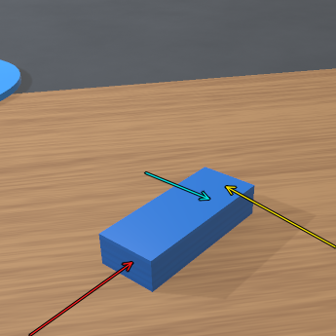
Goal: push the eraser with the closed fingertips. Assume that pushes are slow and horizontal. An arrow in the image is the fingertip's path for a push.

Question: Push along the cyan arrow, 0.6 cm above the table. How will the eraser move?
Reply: It slides, and turns clockwise by about 30° (seen from above).

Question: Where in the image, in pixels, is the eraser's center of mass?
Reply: [181, 222]

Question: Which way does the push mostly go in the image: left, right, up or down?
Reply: right
